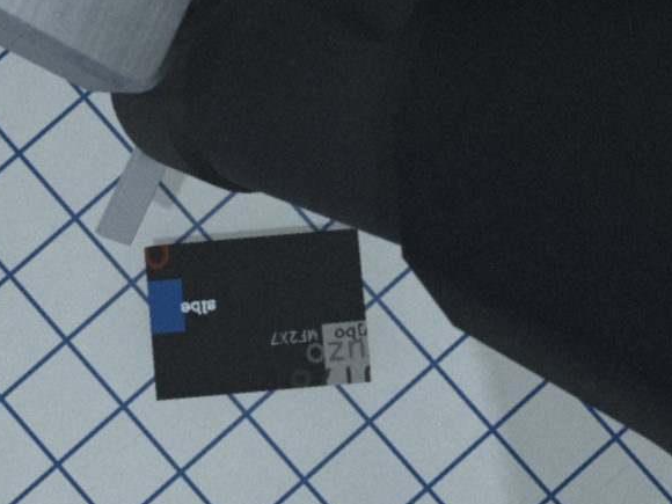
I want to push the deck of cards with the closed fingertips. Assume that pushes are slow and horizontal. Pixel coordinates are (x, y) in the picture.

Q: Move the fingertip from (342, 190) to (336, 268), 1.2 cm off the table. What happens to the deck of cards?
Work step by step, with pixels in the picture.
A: In the picture, it goes mostly down.
The center of mass is at (257, 310).
The push's line passes right of the center of mass.
Pushing down, right of the center of mass, turns it clockwise.
Answer: It slides, and turns clockwise by about 20° (seen from above).
